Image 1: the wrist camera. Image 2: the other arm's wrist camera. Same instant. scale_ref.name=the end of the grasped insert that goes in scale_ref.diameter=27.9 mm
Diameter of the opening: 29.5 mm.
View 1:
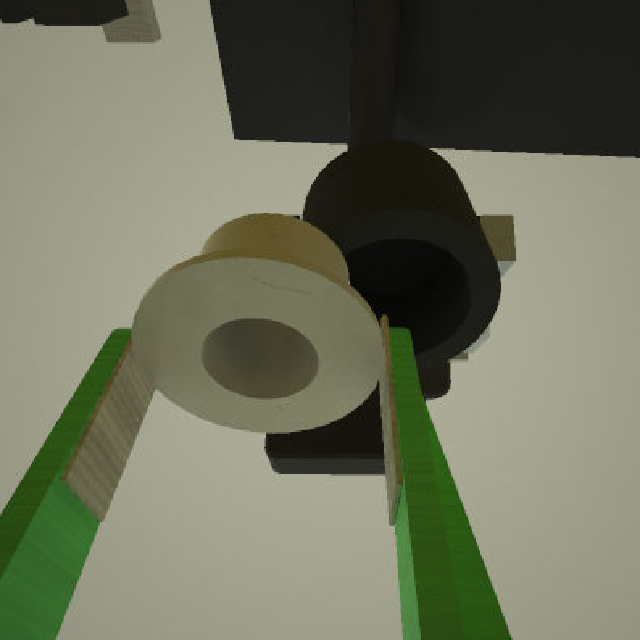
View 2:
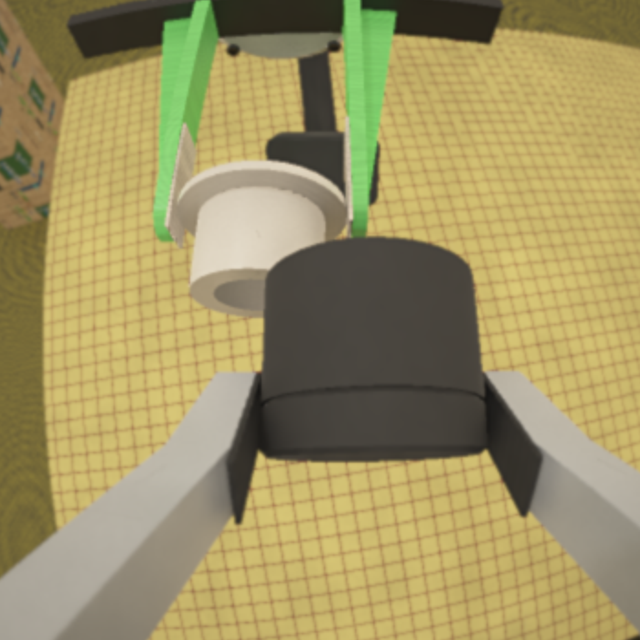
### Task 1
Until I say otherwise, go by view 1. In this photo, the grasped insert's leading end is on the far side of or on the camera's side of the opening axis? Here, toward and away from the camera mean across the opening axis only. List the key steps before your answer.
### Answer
View 1: leading end at (274, 282), opening at (394, 305)
View 2: leading end at (256, 296), opening at (369, 286)
Let g be the gap along the axis, d the offset away from view 1's camera, and s the offset to the right in view 1
s ≈ -22.9 mm
In view 1 it looks -7.2 mm out along the axis: 0.63 g + 0.76 d + 0.16 s = -7.2
In view 2 it looks -1.0 mm out along the axis: 0.92 g + 0.39 d - 0.03 s = -1.0
Solving: g = 0.2 mm, d = -4.8 mm
=> Camera's side
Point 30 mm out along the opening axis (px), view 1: (410, 434)
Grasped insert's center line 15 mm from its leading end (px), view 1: (264, 337)
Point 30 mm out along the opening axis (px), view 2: (363, 163)
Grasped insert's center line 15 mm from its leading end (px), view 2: (260, 232)
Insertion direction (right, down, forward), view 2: [0.00, 0.97, -0.24]
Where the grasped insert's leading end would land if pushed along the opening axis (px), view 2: (256, 298)
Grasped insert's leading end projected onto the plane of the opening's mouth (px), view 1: (274, 280)

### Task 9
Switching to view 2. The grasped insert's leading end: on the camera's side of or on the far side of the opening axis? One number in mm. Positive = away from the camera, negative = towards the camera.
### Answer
6.5

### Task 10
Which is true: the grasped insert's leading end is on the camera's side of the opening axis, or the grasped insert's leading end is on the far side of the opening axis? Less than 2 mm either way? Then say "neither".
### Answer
Far side
